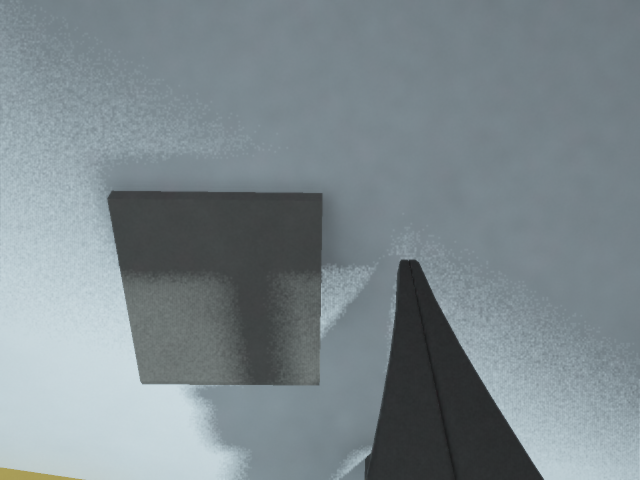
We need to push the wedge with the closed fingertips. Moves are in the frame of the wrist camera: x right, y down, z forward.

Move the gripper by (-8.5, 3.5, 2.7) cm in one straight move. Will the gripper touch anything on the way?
Yes

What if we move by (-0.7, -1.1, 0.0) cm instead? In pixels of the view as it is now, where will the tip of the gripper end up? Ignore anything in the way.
(377, 222)

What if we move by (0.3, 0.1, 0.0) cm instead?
(419, 269)

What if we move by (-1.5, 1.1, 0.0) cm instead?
(349, 310)

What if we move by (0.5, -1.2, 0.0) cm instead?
(428, 217)
